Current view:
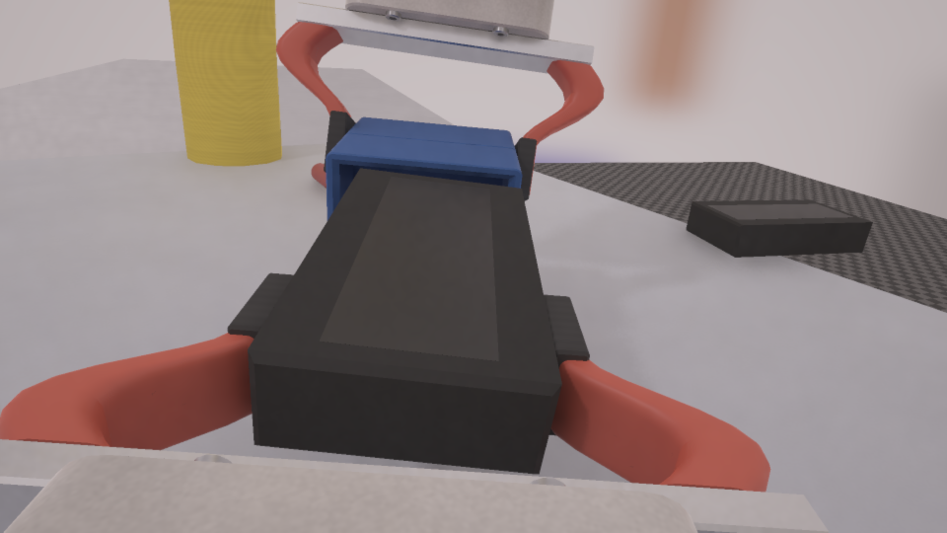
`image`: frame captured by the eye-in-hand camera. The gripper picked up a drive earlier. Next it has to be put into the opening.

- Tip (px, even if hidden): [438, 207]
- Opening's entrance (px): [422, 209]
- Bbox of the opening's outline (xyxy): [338, 165, 509, 250]
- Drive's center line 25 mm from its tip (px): [432, 244]
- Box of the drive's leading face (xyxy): [363, 171, 516, 240]
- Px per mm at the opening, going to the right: 3.5
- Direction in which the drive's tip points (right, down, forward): [0.02, -0.46, 0.89]
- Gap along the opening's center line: 3.1 mm
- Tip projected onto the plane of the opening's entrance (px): [439, 203]
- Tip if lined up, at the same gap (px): [421, 213]
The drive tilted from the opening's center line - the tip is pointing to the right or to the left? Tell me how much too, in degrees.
0°
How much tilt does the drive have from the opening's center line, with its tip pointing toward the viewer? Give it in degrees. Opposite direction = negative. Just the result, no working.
+1
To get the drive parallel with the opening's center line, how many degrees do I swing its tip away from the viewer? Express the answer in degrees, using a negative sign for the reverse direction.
+1
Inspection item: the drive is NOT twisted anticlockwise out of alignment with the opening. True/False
True
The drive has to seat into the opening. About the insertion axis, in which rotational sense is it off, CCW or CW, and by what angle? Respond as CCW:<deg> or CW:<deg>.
CW:2
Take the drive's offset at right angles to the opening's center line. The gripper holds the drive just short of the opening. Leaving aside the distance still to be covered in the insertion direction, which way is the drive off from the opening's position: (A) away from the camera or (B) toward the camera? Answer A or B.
B
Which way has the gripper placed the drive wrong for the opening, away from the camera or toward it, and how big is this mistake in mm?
Toward the camera, 2.8 mm.
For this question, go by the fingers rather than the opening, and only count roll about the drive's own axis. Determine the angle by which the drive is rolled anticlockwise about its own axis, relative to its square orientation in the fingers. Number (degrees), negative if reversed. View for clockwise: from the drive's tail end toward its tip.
-2
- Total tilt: 1°
